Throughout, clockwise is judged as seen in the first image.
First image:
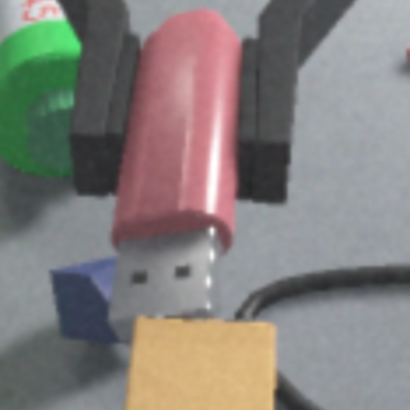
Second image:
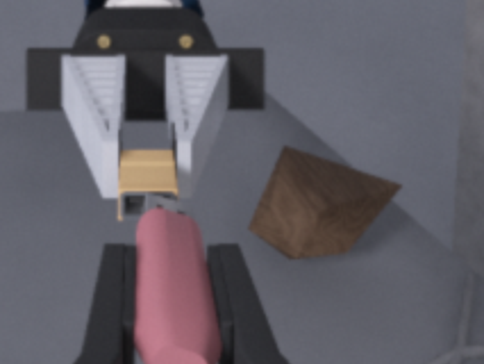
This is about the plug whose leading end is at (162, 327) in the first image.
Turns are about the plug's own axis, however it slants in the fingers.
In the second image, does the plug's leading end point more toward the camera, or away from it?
away
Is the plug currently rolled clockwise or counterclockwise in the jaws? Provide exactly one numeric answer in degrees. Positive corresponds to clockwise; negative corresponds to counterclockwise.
-17
